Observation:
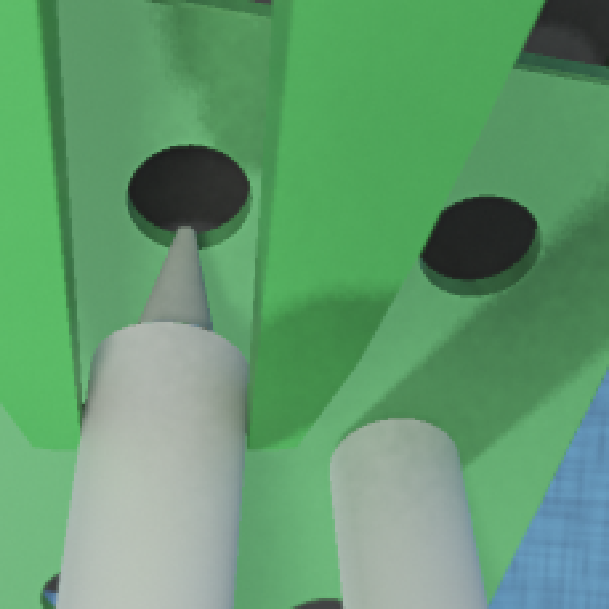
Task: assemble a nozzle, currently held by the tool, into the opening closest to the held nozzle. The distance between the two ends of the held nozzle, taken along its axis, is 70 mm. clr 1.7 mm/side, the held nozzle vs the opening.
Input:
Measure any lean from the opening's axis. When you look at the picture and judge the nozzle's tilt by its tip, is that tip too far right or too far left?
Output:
The tip is too far right.

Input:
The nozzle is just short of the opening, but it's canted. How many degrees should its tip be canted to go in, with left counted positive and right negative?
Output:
+5°

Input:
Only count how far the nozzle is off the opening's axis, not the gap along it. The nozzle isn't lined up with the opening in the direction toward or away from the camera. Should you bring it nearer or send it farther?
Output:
Nearer

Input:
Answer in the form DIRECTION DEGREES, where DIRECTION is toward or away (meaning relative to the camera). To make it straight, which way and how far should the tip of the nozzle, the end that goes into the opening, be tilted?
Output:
away 13

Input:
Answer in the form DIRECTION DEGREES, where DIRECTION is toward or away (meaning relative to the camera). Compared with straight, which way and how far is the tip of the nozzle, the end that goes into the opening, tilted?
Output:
toward 13

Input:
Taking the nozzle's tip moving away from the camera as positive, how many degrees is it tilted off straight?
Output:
-13°
